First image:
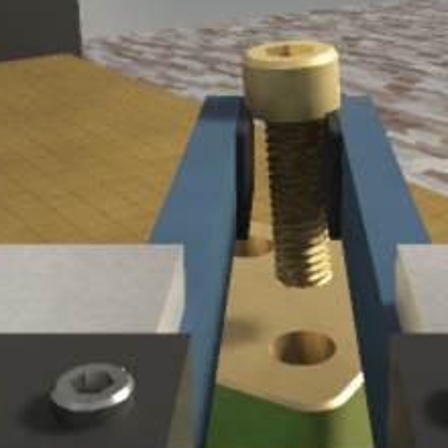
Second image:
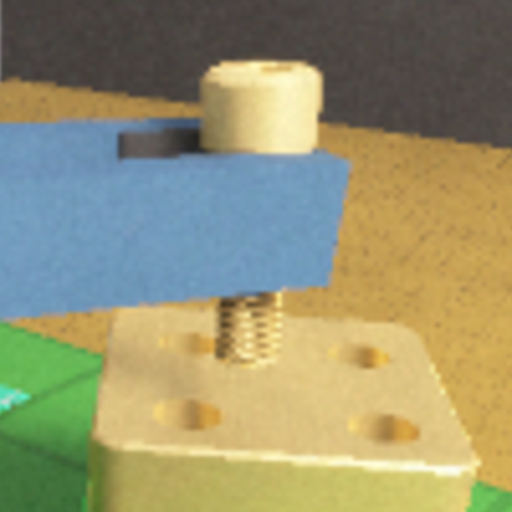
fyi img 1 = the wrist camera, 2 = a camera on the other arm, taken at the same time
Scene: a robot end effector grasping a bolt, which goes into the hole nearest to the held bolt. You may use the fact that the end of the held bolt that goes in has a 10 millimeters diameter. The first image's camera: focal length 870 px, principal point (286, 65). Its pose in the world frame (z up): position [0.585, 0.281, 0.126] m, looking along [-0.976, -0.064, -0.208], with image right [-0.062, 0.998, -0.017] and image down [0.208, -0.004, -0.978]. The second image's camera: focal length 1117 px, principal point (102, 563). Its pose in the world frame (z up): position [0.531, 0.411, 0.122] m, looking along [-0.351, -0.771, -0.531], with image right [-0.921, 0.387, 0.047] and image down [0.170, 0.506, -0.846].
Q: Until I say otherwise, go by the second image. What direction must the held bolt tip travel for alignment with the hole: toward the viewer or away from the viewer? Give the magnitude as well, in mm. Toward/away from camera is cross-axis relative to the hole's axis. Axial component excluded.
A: 5 mm toward
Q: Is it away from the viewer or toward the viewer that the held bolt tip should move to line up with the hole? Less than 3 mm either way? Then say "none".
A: Toward
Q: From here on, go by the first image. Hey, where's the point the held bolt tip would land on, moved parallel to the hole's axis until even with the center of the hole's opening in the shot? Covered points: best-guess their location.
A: (304, 320)
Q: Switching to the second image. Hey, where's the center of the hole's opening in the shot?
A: (188, 414)
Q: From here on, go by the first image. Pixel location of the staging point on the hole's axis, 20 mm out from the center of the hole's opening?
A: (301, 232)
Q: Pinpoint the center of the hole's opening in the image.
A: (302, 347)
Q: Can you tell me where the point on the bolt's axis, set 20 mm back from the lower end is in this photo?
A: (296, 167)
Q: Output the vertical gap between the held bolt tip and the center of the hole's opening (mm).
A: 8
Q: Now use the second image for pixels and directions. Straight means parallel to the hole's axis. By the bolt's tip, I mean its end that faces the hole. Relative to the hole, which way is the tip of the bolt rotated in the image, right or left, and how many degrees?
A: Right, 4 degrees
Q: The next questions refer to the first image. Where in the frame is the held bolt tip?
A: (303, 276)
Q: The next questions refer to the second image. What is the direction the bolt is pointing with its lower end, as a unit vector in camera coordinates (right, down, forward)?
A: [0.01, 0.86, 0.51]
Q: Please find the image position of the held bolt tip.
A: (246, 356)
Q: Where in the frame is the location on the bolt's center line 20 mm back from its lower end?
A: (254, 221)
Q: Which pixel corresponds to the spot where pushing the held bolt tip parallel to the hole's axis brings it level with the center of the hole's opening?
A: (240, 406)
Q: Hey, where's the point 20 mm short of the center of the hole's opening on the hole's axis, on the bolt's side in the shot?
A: (200, 284)
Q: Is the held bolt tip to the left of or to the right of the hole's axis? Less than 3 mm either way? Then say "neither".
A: Right
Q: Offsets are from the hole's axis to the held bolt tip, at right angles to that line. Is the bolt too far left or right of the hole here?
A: right
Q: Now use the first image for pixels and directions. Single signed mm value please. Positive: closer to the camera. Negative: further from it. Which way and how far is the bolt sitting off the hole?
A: -9
